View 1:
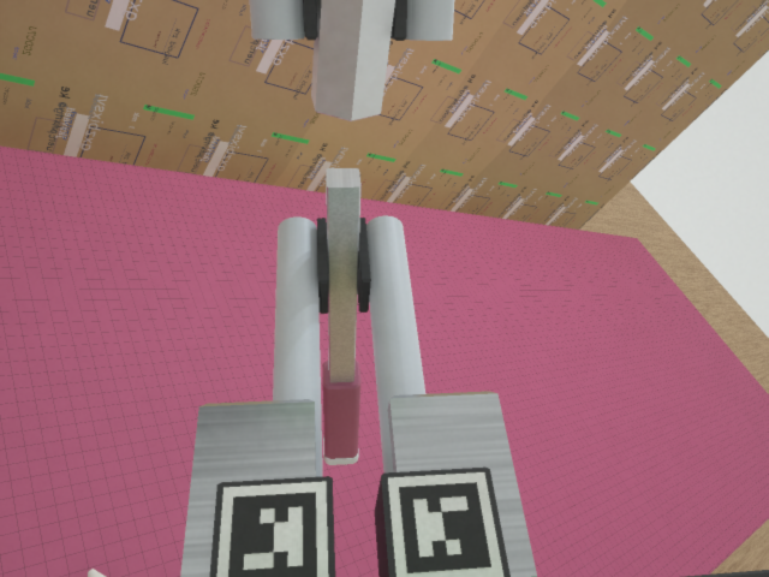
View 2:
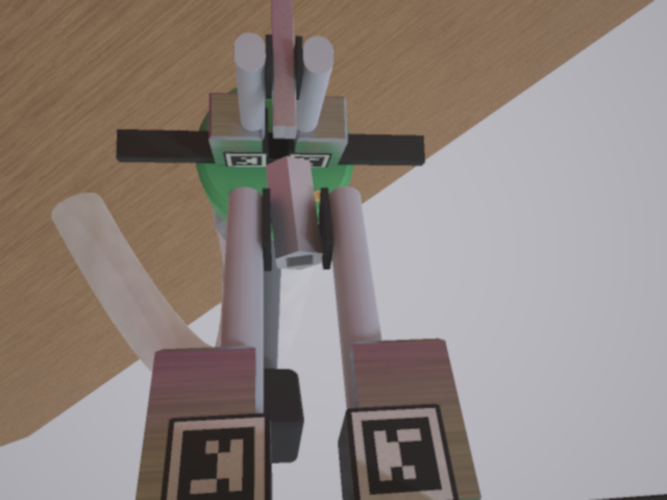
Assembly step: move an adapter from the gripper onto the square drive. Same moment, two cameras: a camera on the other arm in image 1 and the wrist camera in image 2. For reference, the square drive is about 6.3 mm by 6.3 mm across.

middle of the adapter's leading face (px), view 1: [345, 106]
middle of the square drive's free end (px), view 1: [343, 177]
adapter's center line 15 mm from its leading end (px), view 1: [353, 16]
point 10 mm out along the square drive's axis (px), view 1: [343, 129]
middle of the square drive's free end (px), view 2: [285, 132]
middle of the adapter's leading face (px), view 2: [288, 168]
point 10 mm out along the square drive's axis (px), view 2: [285, 164]
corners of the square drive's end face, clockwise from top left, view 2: [273, 126], [297, 126], [295, 138], [273, 138]
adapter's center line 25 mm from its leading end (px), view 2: [299, 256]
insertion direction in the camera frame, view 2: [-0.05, -0.95, 0.31]
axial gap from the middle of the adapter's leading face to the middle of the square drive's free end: 13 mm
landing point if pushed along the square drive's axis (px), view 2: [287, 126]
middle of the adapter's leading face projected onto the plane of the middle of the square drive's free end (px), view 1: [344, 168]
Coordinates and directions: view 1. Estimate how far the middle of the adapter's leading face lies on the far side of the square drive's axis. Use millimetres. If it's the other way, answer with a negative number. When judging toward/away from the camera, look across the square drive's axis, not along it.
+3
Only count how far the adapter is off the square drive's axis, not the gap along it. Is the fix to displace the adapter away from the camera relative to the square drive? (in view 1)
No
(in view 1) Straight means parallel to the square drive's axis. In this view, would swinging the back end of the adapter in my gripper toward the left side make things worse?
No
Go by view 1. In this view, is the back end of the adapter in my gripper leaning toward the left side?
No
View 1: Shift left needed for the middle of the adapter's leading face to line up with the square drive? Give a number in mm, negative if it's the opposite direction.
0
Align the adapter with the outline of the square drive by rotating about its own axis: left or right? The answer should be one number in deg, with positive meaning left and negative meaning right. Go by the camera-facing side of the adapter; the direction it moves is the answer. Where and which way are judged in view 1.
+6
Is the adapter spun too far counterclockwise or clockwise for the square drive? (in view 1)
Counterclockwise
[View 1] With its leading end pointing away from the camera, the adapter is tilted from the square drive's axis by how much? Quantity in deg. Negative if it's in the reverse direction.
-4
